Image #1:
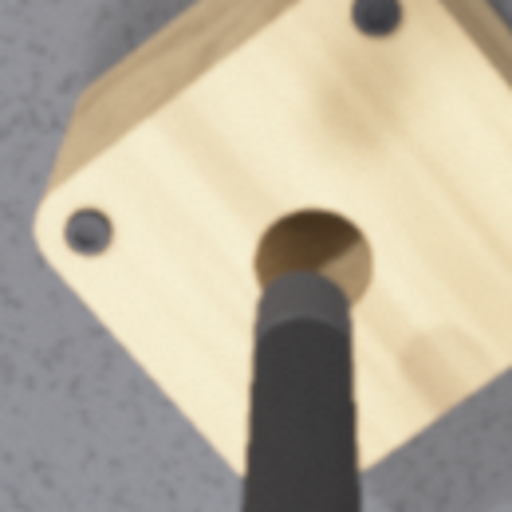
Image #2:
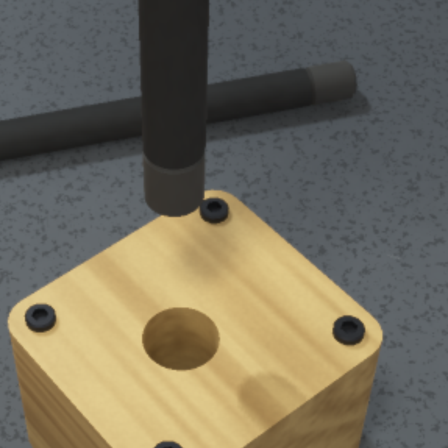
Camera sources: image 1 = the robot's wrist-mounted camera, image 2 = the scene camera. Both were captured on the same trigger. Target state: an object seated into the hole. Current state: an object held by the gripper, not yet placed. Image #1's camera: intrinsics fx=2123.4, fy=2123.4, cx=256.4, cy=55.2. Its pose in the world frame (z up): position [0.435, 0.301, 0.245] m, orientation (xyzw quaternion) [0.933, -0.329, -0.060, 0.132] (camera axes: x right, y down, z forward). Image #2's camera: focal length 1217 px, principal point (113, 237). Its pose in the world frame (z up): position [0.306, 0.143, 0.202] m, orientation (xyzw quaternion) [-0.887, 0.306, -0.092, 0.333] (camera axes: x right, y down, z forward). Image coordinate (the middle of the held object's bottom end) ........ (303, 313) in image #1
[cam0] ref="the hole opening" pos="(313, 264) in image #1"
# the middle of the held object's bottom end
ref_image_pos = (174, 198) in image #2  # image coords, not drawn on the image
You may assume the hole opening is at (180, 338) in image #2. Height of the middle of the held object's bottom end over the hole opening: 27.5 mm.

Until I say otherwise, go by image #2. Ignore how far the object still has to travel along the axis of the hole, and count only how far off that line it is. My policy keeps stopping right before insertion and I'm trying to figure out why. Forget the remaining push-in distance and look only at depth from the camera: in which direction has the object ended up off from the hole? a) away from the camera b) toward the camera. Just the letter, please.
a
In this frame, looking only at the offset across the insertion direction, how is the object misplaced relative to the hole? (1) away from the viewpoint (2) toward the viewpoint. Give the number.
1
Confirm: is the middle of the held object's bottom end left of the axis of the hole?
yes
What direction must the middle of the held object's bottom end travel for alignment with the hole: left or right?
right
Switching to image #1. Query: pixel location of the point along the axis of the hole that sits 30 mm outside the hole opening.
(314, 388)
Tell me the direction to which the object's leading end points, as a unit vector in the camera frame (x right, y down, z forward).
[0.02, -0.29, 0.96]
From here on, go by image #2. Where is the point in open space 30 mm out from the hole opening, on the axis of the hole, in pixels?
(181, 219)
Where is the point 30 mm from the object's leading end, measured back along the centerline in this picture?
(173, 48)
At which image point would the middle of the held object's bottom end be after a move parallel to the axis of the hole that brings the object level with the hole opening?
(174, 307)
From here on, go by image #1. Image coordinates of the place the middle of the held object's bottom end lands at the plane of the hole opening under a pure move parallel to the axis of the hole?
(304, 207)
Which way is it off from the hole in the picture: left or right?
Left
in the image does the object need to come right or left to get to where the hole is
right
